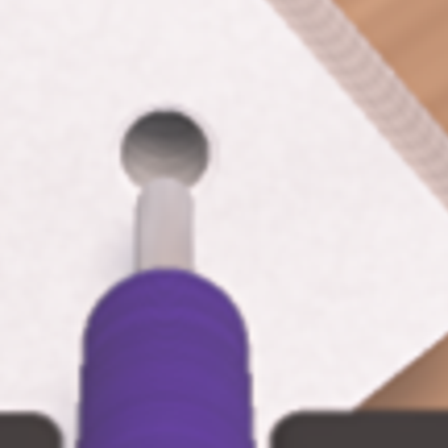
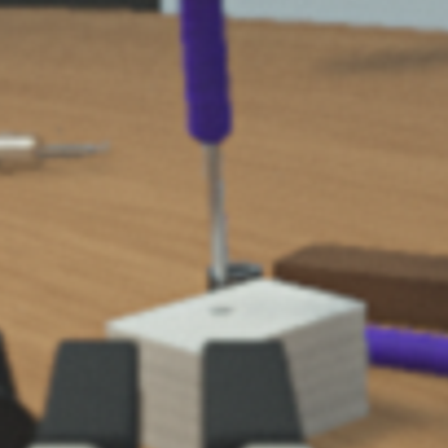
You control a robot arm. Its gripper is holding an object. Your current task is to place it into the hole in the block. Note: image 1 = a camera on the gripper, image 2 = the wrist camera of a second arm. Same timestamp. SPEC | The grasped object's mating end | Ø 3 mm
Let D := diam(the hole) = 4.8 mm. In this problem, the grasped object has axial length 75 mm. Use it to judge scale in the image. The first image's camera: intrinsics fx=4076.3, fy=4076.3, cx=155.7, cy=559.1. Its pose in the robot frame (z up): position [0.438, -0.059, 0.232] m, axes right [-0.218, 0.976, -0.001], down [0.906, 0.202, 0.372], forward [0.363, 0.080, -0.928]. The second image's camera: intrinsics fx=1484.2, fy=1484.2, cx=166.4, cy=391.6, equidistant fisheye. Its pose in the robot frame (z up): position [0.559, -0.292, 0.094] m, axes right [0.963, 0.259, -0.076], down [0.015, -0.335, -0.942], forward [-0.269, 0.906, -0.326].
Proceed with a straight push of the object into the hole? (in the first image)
Yes. It's lined up and straight, so push it straight in.
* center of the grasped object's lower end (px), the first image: x=165, y=181
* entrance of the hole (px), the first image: x=164, y=156
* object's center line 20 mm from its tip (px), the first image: x=165, y=300
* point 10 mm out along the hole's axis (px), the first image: x=165, y=210
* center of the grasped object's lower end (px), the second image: x=221, y=283
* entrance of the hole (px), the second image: x=223, y=309
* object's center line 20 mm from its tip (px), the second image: x=213, y=172
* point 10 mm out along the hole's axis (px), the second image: x=219, y=254
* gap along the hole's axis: 4.7 mm
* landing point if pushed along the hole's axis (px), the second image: x=223, y=309
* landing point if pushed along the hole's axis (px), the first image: x=164, y=156
